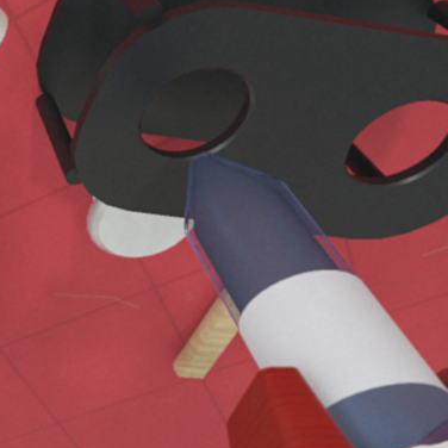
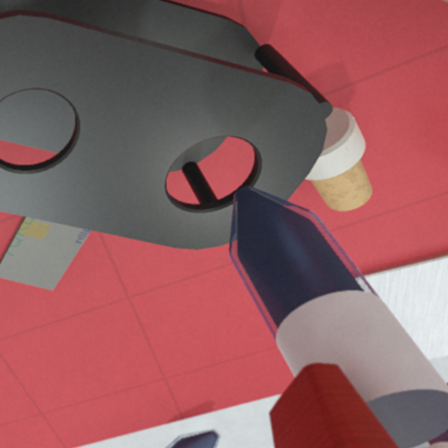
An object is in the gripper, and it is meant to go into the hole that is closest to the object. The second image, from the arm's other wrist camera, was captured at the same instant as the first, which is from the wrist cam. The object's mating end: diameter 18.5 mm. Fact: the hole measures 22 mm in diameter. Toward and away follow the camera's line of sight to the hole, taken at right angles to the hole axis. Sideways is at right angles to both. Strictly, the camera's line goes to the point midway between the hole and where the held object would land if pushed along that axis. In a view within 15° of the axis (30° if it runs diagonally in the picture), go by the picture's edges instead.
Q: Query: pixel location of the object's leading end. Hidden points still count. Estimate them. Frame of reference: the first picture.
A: (201, 161)

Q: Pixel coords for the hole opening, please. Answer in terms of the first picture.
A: (195, 116)

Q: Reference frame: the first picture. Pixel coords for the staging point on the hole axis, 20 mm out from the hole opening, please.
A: (236, 173)

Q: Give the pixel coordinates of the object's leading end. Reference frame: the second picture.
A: (244, 194)

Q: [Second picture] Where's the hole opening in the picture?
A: (212, 176)

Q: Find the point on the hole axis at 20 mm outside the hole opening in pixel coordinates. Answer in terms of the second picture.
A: (243, 227)

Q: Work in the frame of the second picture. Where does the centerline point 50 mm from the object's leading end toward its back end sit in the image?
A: (357, 368)

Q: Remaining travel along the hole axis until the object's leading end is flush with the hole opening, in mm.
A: 11.5 mm

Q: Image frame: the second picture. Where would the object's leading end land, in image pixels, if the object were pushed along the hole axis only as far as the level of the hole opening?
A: (226, 166)

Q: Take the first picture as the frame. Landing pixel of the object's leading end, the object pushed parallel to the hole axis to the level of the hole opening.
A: (180, 129)

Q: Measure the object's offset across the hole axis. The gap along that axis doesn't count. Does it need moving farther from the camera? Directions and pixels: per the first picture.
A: No.

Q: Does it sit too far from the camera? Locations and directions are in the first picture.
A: Yes.

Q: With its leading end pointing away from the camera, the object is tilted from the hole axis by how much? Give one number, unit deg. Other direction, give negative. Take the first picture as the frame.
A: 0

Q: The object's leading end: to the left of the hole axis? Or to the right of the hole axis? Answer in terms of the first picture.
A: Left

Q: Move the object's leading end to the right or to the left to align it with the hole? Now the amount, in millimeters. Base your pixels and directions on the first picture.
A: Right, 3.7 mm
